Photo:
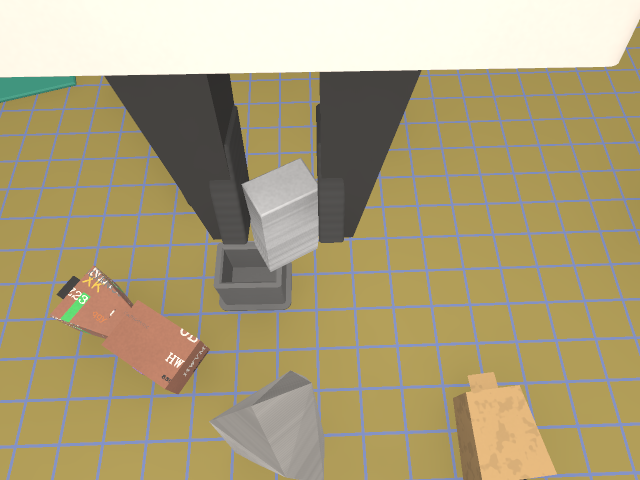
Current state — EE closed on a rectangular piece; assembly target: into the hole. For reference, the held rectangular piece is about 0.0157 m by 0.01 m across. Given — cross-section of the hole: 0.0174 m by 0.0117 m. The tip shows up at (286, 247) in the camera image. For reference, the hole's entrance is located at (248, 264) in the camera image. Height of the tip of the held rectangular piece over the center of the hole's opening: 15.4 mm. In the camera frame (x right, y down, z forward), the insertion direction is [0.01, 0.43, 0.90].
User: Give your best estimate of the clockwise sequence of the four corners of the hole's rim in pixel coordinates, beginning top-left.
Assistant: (223, 248), (275, 247), (274, 280), (221, 281)
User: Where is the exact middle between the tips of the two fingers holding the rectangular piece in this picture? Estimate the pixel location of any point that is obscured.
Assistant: (284, 221)
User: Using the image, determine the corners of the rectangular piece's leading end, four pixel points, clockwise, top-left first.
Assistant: (257, 245), (300, 224), (315, 248), (271, 270)
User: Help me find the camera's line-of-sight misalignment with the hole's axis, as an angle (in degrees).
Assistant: 24 degrees
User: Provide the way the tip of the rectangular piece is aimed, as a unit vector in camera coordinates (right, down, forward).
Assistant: [-0.04, 0.43, 0.90]
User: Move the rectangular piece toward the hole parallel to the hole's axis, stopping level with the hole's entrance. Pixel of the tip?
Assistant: (290, 266)
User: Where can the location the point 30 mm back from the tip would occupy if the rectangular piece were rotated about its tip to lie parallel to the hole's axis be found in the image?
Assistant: (276, 194)
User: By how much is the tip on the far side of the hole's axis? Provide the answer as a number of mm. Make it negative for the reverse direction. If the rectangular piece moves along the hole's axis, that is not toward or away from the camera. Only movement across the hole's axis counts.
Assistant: -5.0
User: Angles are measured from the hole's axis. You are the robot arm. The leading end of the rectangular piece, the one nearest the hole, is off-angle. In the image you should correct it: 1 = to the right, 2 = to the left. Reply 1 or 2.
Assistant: 1
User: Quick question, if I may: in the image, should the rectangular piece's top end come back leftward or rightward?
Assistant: It should come back 2° leftward.
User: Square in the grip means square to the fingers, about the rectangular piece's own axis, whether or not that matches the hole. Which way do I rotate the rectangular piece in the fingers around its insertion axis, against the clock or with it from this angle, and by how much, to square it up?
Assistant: With the clock, 29°
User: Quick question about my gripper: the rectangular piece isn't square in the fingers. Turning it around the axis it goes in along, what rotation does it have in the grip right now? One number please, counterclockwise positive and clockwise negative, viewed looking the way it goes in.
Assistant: 29°
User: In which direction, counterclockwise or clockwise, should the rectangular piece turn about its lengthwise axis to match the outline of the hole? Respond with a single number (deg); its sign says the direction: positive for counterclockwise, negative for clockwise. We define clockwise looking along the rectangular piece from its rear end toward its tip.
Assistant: -29
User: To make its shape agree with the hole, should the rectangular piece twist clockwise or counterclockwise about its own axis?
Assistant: clockwise
